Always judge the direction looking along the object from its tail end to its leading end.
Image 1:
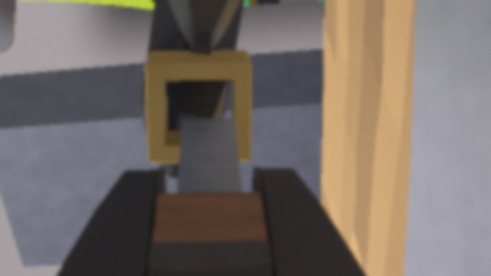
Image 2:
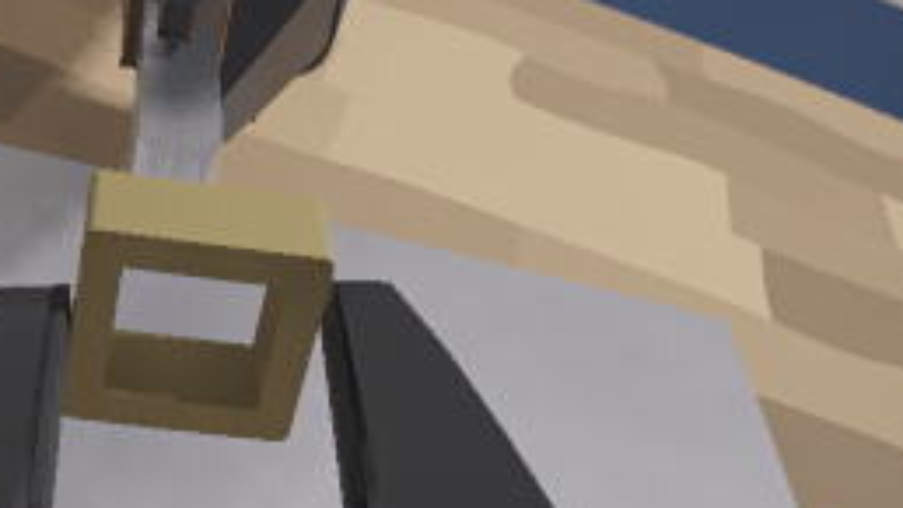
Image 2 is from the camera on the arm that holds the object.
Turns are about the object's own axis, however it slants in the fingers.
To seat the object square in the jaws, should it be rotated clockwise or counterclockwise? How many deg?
10 degrees counterclockwise
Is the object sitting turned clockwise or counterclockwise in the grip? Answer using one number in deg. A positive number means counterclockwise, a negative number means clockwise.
-10
